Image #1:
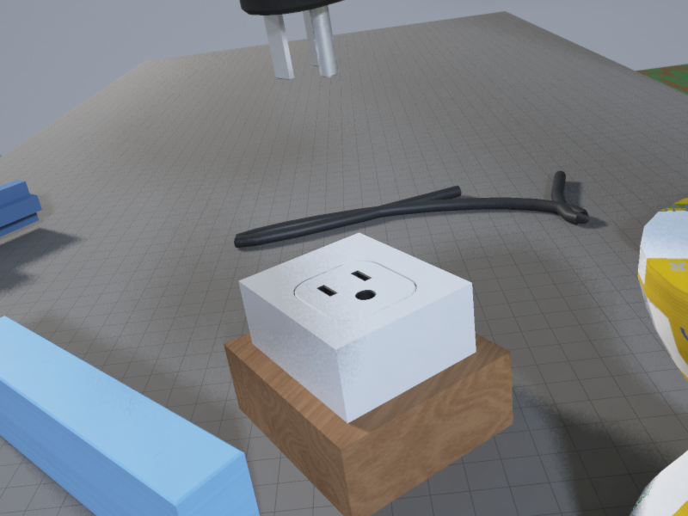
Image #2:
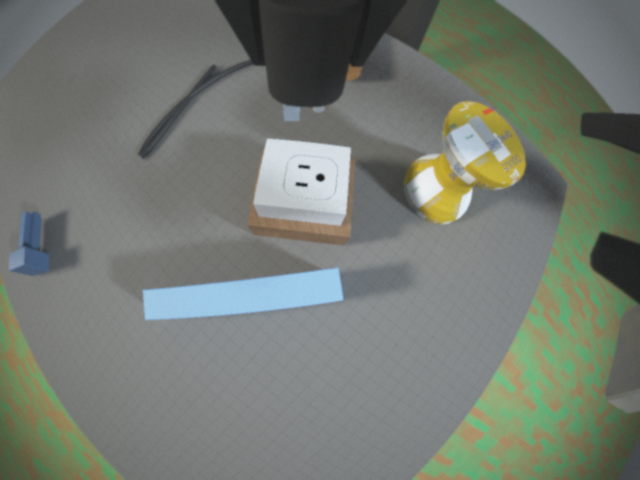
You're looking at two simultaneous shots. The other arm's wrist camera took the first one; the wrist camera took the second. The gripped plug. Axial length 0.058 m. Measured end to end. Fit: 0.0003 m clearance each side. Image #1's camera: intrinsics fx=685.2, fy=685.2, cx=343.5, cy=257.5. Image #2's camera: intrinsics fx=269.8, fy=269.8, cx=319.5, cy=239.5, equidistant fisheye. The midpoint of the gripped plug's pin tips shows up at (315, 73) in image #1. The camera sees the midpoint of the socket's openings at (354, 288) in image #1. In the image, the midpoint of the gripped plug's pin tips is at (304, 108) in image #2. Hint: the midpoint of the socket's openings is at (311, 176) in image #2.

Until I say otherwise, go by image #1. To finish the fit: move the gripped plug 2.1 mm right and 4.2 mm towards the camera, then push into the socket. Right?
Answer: No. Swing the gripped plug's rear end 2 deg away from the camera, pivoting on its tip. Turn it 7 deg clockwise, as seen from its rear end. Then make that move, and guide it straight in.
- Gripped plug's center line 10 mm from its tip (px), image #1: (308, 35)
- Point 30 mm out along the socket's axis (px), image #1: (340, 194)
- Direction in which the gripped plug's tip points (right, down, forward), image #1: [0.15, 0.87, 0.46]
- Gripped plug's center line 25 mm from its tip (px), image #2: (306, 66)
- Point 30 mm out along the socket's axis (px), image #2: (312, 150)
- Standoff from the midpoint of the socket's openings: 62.9 mm
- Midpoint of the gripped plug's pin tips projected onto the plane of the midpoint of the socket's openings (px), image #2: (303, 175)
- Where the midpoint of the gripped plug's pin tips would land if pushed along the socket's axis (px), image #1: (346, 282)

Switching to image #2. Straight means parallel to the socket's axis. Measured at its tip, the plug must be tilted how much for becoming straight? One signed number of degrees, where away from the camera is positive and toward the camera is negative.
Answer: -3°

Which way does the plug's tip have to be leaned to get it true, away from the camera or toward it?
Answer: Toward
